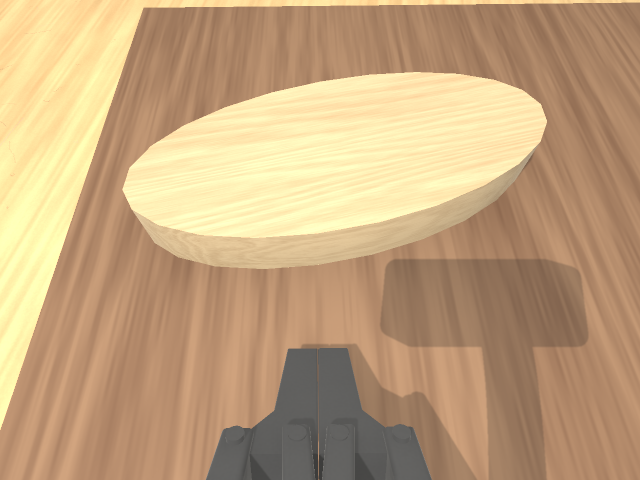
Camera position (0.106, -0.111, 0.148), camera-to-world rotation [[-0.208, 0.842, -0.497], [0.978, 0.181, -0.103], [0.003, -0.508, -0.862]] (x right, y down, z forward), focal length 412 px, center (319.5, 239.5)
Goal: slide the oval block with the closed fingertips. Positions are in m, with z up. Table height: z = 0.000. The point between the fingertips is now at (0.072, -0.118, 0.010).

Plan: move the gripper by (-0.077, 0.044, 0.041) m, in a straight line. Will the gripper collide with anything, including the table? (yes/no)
no

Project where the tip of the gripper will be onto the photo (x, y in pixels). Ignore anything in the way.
(497, 124)

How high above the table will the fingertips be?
0.051 m
